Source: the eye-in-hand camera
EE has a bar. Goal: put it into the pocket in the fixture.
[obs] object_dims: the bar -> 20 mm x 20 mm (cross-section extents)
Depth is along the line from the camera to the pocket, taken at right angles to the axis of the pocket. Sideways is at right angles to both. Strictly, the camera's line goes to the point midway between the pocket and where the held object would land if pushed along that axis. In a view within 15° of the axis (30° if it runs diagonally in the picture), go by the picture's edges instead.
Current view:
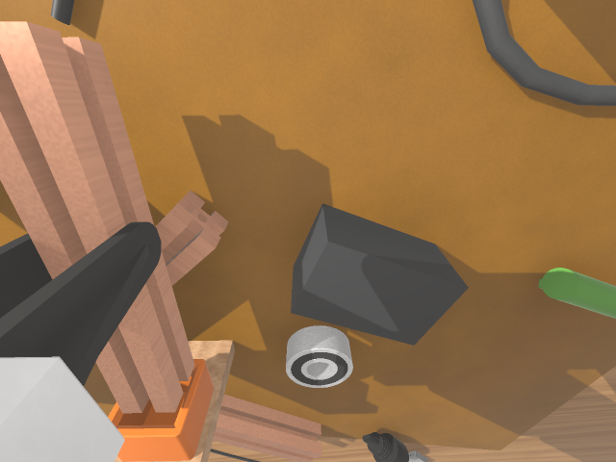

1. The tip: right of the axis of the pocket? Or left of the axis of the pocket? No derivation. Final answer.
right
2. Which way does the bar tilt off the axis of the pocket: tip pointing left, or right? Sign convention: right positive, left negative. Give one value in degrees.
-3.5
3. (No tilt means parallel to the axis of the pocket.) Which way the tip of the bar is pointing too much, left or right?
It points too much to the left.
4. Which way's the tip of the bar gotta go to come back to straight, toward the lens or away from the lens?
Away
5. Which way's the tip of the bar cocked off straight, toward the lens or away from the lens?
Toward
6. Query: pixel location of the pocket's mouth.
(157, 393)
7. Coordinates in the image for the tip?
(161, 387)
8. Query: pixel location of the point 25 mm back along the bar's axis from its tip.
(144, 344)
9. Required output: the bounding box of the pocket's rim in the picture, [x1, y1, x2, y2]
[115, 367, 193, 423]
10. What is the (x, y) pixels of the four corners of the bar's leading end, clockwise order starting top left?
(150, 366), (194, 365), (175, 412), (122, 413)
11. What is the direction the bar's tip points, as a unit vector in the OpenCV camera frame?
[0.01, 0.90, 0.43]
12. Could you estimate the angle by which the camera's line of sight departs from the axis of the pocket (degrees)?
37.0
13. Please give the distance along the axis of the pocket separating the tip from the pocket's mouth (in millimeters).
2.7
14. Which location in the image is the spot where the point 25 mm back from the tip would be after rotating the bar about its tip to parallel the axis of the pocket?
(142, 349)
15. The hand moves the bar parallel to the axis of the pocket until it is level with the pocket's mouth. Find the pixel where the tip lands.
(163, 390)
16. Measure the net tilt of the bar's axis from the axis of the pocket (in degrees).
5.6
